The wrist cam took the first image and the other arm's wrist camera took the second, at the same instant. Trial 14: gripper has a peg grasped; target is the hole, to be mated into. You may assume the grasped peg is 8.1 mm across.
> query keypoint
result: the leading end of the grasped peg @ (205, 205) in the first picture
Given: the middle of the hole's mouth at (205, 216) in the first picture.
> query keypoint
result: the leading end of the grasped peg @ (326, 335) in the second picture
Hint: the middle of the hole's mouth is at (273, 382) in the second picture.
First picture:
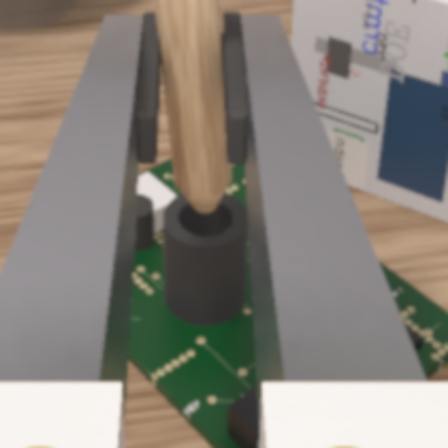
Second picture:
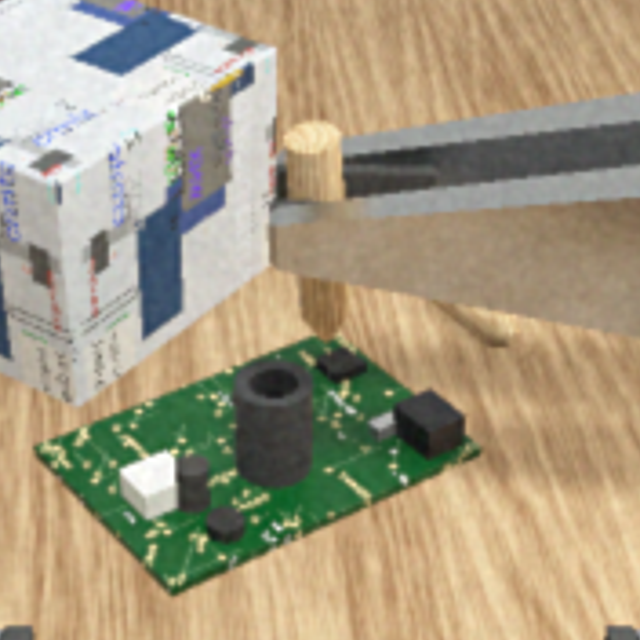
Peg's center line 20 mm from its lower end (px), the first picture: (194, 83)
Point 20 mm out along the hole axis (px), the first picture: (206, 111)
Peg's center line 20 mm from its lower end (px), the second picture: (318, 228)
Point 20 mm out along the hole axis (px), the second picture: (273, 276)
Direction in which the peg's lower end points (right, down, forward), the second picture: [0.06, 0.65, 0.76]
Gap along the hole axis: 9.8 mm
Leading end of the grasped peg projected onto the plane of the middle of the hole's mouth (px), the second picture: (325, 385)
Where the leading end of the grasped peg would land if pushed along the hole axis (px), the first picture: (205, 256)
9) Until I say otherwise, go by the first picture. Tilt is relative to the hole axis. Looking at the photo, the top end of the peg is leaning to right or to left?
left
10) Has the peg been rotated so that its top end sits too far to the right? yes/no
no
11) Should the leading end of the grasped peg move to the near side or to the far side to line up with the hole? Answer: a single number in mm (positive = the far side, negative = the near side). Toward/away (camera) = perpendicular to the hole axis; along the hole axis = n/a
+8.6
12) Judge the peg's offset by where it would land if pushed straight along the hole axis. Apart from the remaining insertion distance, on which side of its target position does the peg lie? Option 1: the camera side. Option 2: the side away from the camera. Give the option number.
1
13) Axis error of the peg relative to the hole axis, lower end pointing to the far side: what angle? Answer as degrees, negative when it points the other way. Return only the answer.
-5
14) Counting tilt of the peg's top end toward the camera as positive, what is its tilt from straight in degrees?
-5°
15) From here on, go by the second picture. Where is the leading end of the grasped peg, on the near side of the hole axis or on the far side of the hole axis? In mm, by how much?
0.6 mm to the near side
